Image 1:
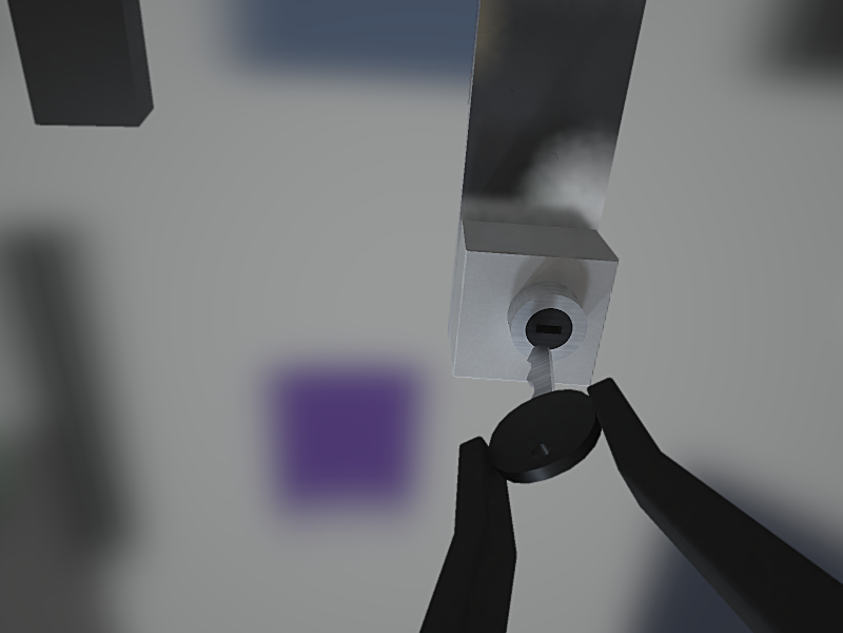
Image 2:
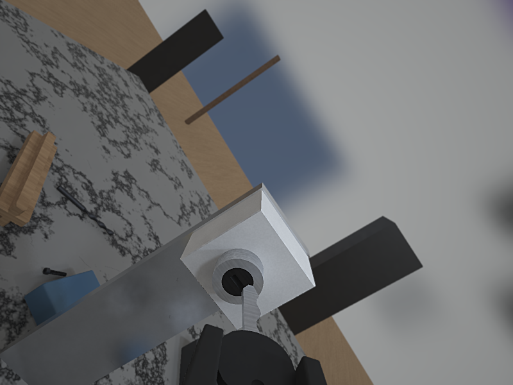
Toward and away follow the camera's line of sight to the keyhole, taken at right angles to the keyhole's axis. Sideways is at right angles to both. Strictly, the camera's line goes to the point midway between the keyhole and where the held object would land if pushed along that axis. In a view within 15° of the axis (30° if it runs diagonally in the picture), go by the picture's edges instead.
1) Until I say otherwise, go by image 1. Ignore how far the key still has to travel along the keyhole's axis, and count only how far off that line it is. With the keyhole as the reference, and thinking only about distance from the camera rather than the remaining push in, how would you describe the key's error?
Further from the camera than the target
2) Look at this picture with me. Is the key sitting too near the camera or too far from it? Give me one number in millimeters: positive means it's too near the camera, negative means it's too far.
-3 mm
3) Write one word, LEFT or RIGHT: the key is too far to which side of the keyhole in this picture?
LEFT
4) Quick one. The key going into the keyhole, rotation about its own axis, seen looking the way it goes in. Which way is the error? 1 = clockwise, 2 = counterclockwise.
2
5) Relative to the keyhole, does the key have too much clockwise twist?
No.
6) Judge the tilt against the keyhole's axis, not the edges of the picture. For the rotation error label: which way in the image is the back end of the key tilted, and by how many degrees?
Left, 7°
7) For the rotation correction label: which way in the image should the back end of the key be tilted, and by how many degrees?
Right, 7°
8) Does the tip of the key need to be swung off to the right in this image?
No.
